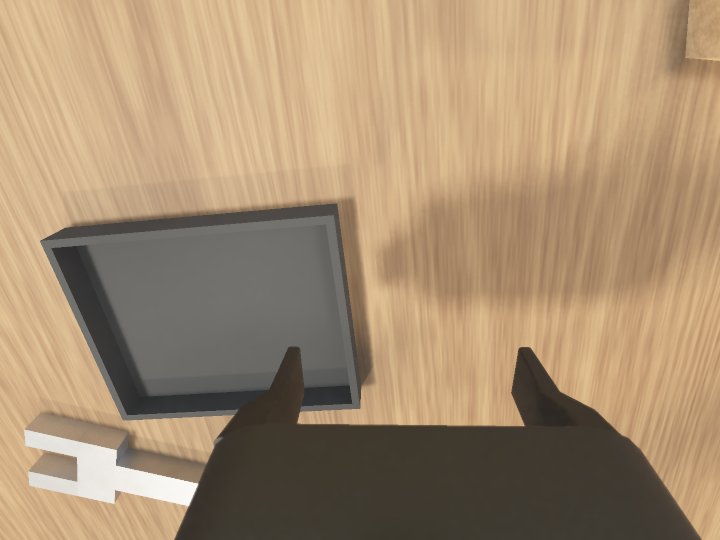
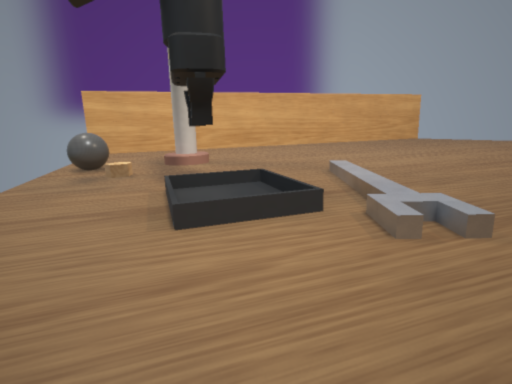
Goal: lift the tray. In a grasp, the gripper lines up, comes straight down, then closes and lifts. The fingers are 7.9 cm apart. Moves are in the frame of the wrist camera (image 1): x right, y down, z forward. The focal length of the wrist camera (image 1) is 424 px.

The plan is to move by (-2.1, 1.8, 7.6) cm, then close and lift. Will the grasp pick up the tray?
Yes

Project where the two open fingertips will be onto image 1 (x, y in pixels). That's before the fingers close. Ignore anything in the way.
(282, 370) and (425, 370)

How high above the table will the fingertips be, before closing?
1.1 cm

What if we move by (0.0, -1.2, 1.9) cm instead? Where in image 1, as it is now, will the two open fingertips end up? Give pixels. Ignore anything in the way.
(308, 332) and (497, 332)

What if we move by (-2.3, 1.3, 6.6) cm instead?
(276, 365) and (425, 365)

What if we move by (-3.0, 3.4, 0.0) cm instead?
(222, 460) and (432, 463)

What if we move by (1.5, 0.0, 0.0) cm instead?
(341, 370) and (554, 371)
